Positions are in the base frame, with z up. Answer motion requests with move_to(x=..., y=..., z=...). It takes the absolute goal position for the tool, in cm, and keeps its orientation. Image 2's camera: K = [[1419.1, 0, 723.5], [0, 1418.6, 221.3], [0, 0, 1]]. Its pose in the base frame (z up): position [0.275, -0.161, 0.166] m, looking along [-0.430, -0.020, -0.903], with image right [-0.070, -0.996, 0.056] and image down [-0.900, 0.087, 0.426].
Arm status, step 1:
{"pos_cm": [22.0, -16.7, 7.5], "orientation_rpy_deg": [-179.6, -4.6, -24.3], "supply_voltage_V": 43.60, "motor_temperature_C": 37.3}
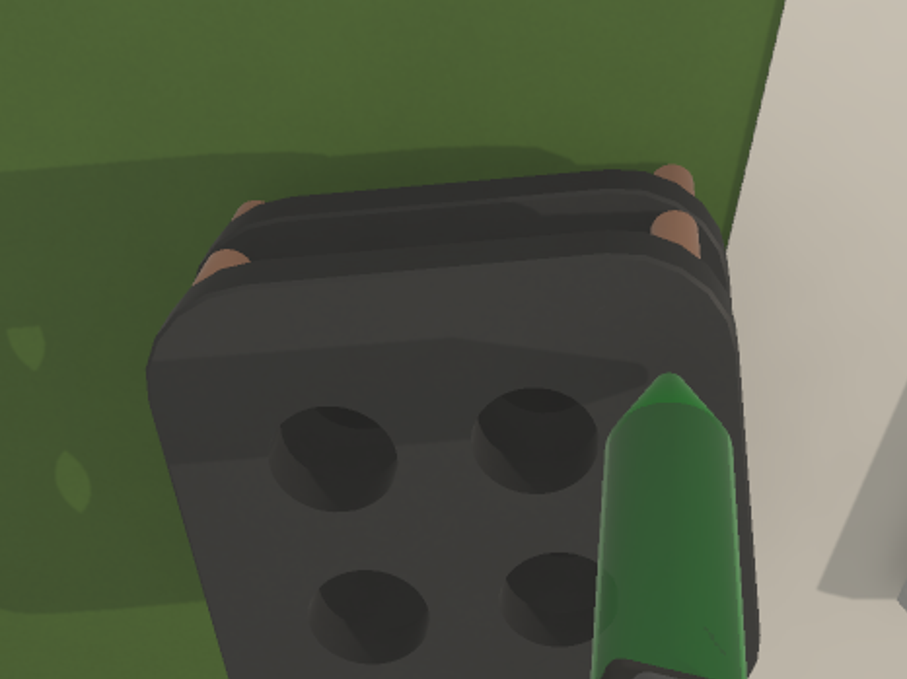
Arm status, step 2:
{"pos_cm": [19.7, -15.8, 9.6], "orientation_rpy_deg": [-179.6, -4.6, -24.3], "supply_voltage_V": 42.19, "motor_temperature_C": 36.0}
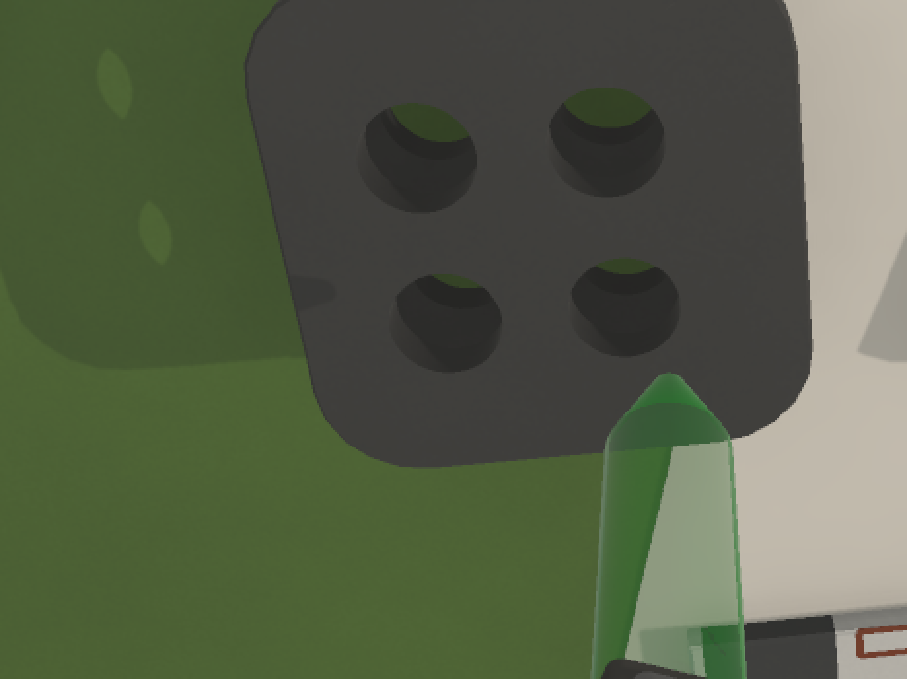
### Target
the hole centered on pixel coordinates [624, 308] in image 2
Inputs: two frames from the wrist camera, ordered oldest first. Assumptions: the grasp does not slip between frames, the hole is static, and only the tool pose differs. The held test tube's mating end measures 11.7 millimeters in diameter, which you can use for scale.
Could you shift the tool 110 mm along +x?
move_to(x=30.7, y=-15.8, z=9.6)
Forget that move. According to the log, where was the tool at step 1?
[22.0, -16.7, 7.5]
